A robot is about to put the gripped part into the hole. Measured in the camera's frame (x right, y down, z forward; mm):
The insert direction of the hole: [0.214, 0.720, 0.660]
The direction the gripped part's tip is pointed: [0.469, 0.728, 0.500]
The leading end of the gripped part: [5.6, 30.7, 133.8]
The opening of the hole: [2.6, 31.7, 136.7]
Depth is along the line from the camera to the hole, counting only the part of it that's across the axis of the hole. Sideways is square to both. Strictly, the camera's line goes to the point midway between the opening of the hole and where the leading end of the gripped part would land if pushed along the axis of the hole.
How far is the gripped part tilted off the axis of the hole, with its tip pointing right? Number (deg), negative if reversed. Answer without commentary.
+13

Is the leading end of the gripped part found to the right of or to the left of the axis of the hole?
Right

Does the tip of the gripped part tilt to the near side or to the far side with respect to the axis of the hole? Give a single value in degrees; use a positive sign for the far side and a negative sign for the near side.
-11

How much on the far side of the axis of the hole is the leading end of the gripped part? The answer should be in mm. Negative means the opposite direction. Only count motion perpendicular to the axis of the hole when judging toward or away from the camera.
-2.3
